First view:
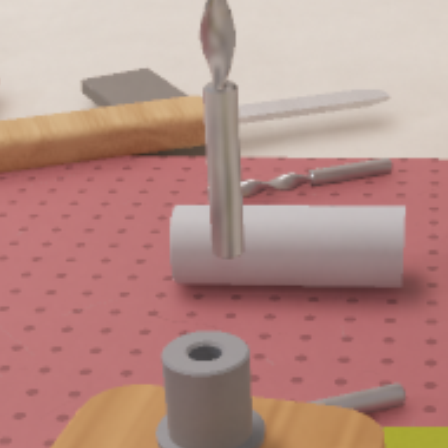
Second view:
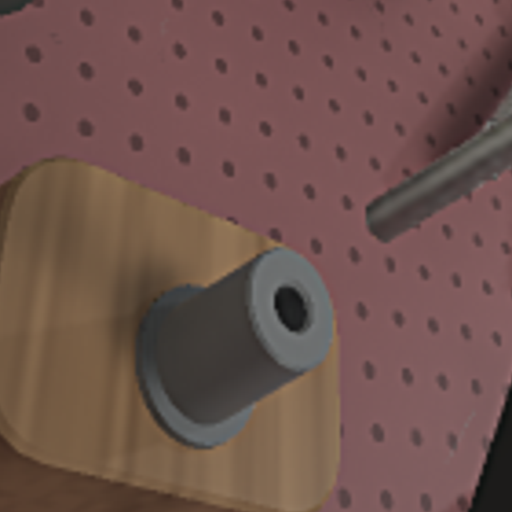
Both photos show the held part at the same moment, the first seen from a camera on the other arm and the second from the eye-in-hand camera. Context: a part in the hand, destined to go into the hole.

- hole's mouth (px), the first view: (205, 350)
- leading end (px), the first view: (228, 253)
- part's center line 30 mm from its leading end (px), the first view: (217, 39)
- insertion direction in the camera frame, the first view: [0.05, 0.81, 0.58]
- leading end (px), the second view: (376, 223)
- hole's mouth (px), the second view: (293, 305)
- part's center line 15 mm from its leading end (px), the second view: (482, 157)
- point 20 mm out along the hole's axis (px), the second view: (427, 224)
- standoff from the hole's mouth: 16.7 mm
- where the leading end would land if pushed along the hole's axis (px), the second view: (264, 292)
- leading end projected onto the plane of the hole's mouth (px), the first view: (233, 354)
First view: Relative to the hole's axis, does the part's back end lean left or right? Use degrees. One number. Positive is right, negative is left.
0
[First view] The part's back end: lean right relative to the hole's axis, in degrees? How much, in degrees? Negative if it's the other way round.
0
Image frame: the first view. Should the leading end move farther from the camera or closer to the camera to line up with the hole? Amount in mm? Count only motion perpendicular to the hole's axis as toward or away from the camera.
farther, 1.7 mm
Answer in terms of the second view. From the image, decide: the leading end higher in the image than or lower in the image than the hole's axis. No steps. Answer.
higher
